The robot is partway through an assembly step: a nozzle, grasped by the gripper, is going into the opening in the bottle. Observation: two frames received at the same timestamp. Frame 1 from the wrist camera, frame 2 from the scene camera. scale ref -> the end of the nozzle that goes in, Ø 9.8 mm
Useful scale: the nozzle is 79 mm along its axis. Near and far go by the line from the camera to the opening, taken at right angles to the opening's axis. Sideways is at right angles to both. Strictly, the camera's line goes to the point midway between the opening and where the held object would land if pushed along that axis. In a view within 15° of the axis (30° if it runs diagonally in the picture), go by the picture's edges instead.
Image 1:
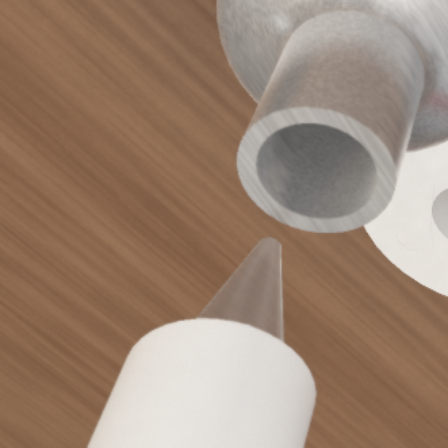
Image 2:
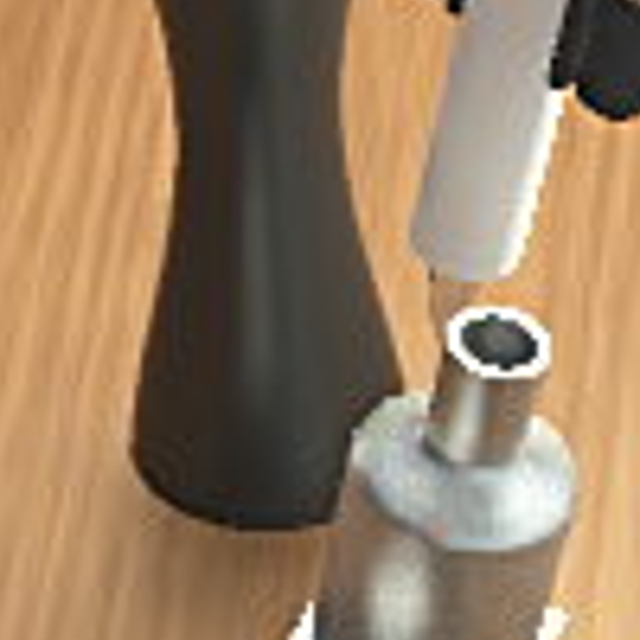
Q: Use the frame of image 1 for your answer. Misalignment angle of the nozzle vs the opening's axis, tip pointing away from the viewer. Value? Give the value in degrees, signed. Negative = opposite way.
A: 0

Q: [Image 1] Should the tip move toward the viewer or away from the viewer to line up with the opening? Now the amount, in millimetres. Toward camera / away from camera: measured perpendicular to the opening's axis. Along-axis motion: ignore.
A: toward, 8.4 mm

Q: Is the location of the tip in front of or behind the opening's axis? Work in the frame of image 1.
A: behind

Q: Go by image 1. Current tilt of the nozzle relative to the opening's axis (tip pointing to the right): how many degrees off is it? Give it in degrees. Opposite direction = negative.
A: -1

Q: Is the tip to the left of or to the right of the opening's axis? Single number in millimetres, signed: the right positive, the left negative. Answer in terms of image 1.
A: -1.6
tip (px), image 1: (269, 245)
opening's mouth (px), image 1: (316, 172)
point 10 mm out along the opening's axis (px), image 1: (290, 245)
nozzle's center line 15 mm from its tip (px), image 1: (227, 368)
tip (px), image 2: (441, 332)
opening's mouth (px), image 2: (499, 342)
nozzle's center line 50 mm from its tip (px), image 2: (513, 54)
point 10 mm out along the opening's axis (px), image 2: (513, 288)
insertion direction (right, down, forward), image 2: [-0.18, 0.68, 0.71]
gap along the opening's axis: 2.0 mm
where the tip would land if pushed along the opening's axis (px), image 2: (438, 343)
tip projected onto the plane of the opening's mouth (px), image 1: (275, 231)

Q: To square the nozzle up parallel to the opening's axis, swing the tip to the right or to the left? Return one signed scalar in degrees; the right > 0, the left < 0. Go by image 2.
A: 0

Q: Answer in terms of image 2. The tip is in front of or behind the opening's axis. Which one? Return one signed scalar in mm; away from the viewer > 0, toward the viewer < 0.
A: -3.2
